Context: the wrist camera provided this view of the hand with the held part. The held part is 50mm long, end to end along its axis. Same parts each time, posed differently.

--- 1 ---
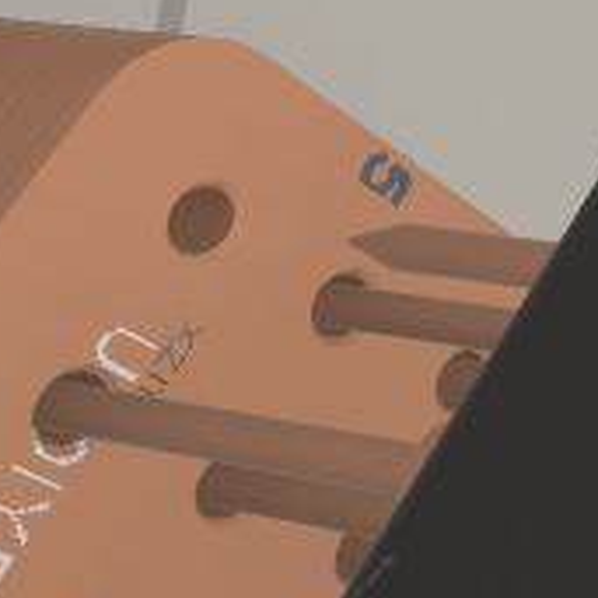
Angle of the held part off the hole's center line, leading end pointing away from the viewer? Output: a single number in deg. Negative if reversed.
0

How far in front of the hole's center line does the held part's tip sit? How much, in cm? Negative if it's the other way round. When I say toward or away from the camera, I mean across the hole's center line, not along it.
0.00

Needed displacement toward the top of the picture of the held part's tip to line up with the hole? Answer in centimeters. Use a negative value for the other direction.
0.00

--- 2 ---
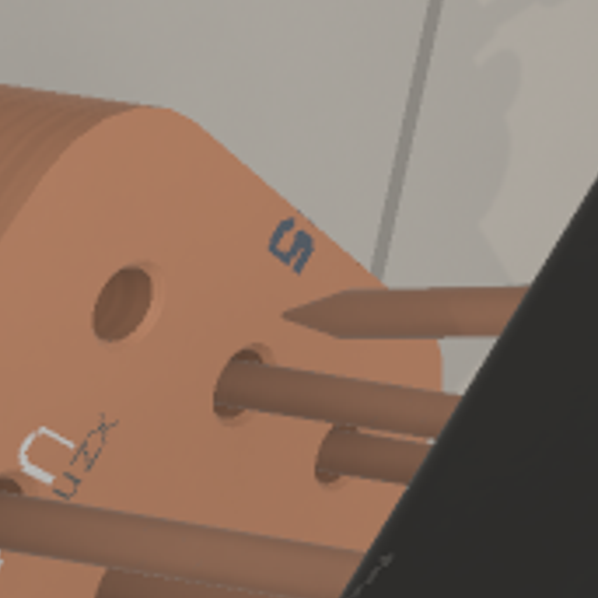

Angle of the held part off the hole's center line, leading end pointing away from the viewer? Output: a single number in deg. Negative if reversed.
9

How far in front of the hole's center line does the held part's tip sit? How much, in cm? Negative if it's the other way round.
-0.14

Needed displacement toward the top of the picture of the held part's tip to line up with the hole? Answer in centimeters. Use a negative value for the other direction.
-0.09
